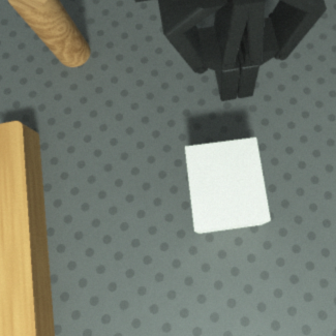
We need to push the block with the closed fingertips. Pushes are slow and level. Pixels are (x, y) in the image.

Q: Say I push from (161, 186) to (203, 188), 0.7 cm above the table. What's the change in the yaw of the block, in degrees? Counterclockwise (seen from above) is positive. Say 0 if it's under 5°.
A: 0
